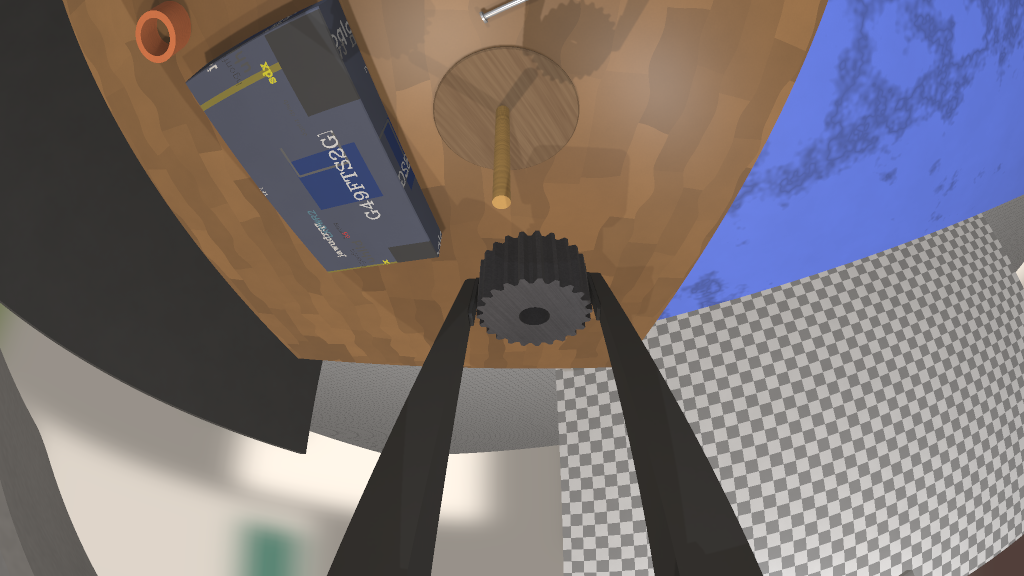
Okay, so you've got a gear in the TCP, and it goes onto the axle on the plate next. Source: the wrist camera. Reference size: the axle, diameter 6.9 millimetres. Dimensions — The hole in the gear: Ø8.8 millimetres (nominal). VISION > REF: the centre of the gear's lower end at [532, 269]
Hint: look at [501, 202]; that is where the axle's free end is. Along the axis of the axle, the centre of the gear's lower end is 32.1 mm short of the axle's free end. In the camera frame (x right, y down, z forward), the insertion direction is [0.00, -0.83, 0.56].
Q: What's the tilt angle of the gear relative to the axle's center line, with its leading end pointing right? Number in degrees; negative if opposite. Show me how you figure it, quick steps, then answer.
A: Leading end at [532, 269]
10 mm back along its center line: [533, 295]
If it were straight, that would be at [534, 297]
The difference has a component of 0.5 px left
At about 3.39 px/mm, that's 0.5 / 3.39 = 0.1 mm
Its tail end leans asin(0.1 / 10) = 1° that way, so its leading end points right
So: 1

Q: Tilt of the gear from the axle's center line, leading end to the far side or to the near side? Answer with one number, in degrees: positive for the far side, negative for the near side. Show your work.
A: Leading end at [532, 269]
10 mm back along its center line: [533, 295]
If it were straight, that would be at [534, 297]
The difference has a component of 1.7 px to the near side
At about 1.84 px/mm, that's 1.7 / 1.84 = 0.9 mm
Its tail end leans asin(0.9 / 10) = 5° that way, so its leading end points to the far side
So: 5

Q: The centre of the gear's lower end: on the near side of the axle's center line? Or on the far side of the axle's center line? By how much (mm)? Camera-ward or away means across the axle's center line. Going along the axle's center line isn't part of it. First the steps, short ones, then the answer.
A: Leading end at [532, 269], axle at [501, 202]
Gap along the axis ≈ 32.1 mm
Pushed straight on, it lands at [528, 199]
Its miss has a component of 2.3 px to the near side
Scale that way ≈ 1.99 px/mm
Offset = 2.3 / 1.99 = 1.2 mm
So: 1.2 mm to the near side
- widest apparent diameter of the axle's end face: 19 px
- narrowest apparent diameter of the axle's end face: 13 px
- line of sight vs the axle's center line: 43°
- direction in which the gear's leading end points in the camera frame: [0.02, -0.77, 0.64]
